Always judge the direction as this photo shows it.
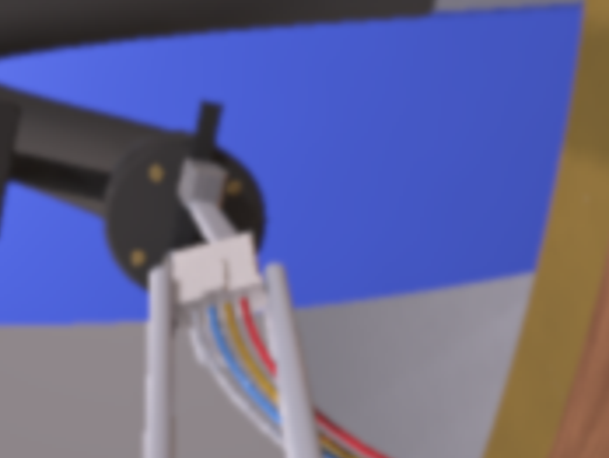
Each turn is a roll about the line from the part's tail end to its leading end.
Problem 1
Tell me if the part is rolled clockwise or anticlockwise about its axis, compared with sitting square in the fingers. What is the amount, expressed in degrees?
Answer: anticlockwise, 17°
